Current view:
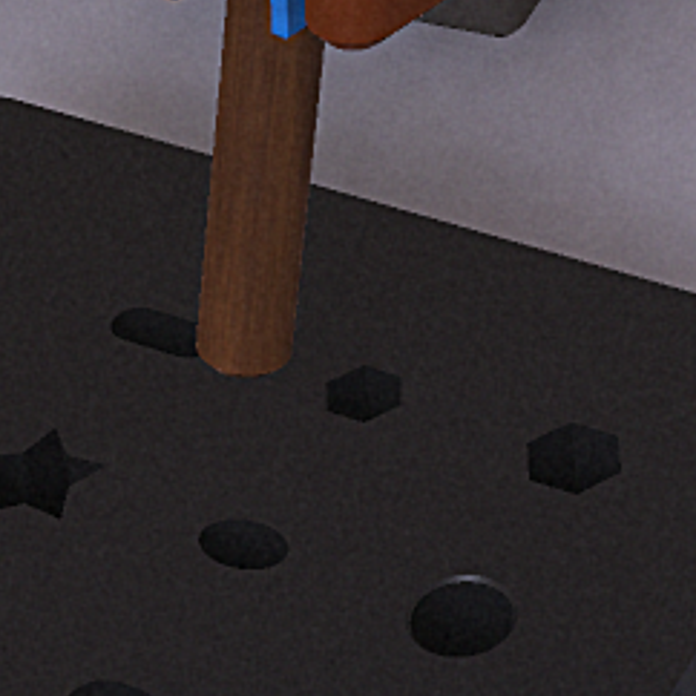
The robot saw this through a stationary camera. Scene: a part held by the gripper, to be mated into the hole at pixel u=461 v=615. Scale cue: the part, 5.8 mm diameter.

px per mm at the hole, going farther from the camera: 11.0
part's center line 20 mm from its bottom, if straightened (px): [196, 103]

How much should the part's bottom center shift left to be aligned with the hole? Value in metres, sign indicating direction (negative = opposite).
-0.0112
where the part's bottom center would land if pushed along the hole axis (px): [284, 590]
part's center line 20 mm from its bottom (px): [270, 74]

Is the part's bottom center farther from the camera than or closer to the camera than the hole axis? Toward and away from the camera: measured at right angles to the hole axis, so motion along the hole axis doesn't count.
farther
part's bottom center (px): [242, 359]
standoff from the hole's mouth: 0.0208 m

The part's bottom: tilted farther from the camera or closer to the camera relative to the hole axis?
closer

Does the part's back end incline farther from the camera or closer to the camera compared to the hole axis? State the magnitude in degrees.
farther, 8°
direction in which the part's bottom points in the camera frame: [-0.18, 0.84, 0.52]

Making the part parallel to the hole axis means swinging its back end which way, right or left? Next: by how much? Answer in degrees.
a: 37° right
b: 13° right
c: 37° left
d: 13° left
d

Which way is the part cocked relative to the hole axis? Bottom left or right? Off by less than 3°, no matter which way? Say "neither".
left
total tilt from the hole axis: 15°
